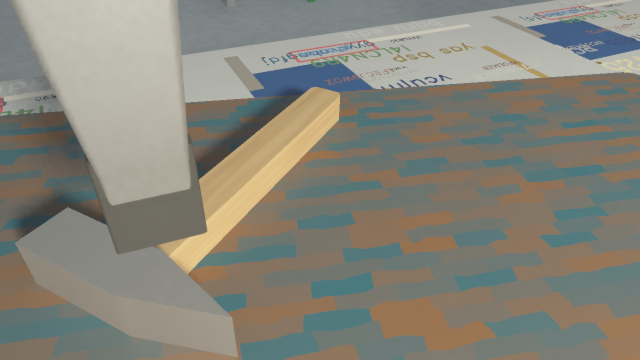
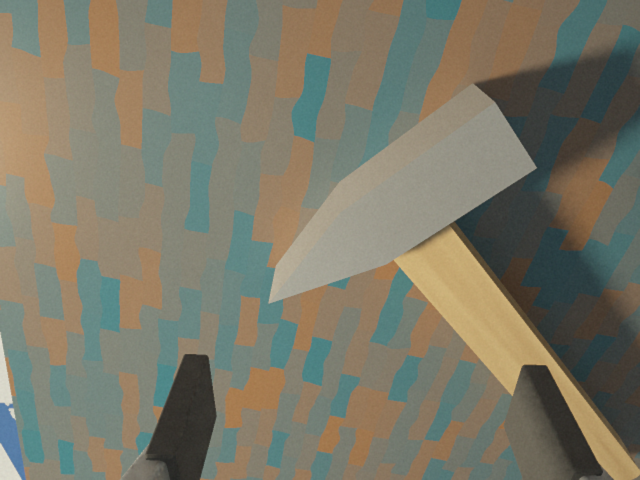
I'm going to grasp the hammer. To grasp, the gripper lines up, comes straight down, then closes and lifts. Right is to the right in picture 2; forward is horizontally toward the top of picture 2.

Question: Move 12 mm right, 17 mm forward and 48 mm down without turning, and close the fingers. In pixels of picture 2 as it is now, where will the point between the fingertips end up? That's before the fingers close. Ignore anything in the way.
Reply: [393, 245]

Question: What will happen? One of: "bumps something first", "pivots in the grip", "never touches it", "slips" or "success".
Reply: never touches it
